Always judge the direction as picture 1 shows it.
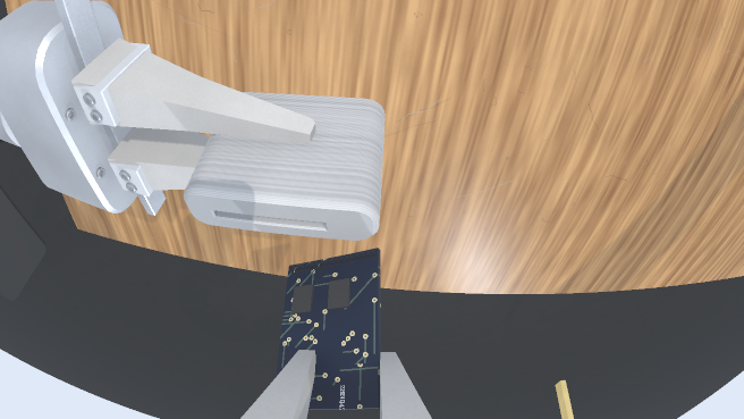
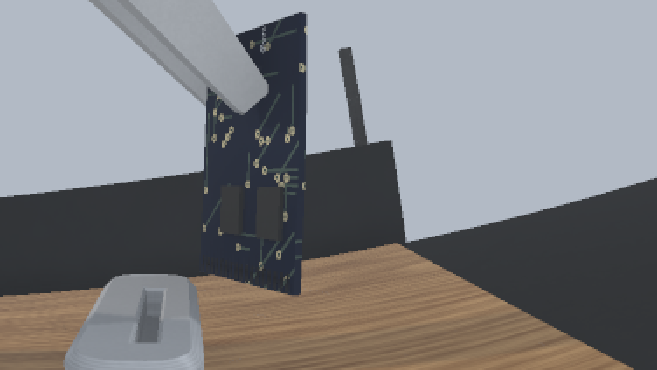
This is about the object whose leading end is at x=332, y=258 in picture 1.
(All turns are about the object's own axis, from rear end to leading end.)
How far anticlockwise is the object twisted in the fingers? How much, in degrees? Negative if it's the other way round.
25.3
